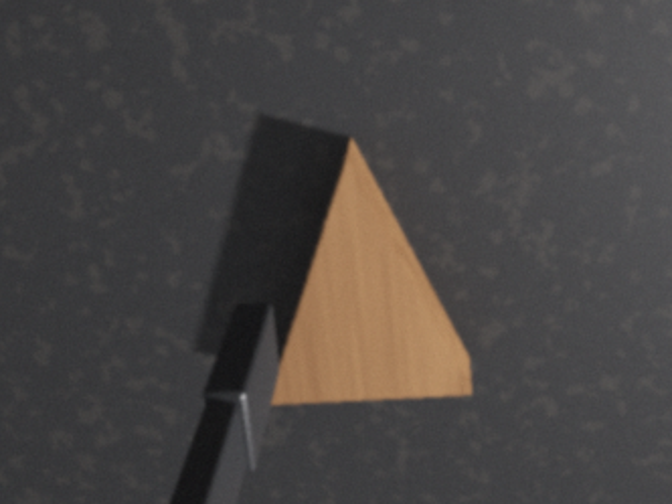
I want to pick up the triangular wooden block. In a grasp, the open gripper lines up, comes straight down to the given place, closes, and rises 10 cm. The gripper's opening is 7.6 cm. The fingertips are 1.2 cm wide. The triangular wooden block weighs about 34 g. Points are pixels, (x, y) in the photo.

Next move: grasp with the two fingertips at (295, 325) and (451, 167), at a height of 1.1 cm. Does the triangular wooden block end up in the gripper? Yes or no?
No
